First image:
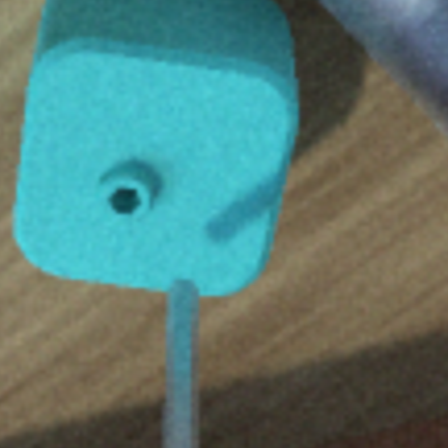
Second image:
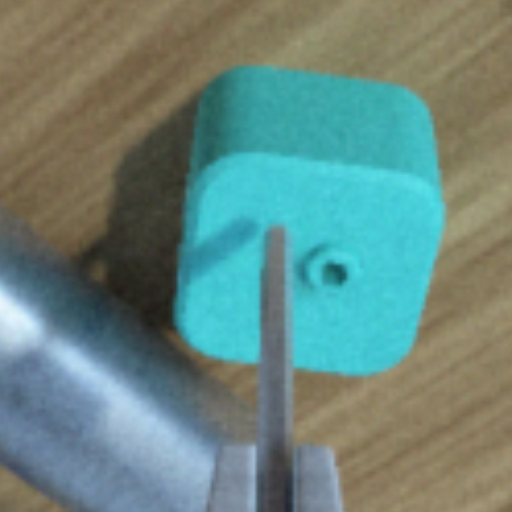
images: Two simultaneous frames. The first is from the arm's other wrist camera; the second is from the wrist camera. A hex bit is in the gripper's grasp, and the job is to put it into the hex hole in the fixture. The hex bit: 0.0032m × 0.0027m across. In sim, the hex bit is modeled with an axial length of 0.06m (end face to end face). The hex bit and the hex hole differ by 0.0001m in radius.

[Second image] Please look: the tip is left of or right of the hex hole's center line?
left

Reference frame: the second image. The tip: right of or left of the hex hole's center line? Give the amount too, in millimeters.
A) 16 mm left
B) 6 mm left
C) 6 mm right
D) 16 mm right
B

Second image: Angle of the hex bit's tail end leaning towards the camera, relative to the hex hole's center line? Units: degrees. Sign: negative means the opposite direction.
1

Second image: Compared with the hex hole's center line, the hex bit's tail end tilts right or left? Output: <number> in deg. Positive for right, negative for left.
0

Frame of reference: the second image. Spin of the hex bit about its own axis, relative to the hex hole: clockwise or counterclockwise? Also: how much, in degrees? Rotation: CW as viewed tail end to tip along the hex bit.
Hard to tell from this view: somewhere between 22 degrees clockwise and 14 degrees counterclockwise. A closer look or another angle would help.

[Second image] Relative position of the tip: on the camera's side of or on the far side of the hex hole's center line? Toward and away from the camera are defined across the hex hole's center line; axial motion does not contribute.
camera's side
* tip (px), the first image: [183, 288]
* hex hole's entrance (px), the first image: [125, 200]
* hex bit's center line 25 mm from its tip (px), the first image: [181, 441]
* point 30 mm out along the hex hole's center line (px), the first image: [111, 370]
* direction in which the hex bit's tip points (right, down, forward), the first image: [0.00, -0.63, 0.78]
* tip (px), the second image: [277, 235]
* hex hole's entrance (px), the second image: [333, 274]
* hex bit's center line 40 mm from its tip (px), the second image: [274, 501]
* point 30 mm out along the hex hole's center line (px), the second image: [340, 465]
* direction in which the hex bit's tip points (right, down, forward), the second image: [0.00, -0.63, 0.78]
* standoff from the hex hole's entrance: 4 mm
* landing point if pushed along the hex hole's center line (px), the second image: [277, 212]
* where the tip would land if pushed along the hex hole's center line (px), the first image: [183, 267]

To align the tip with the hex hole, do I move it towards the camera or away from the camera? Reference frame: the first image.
towards

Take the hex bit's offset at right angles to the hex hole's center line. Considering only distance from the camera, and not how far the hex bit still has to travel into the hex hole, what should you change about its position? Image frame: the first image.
Move it closer to the camera
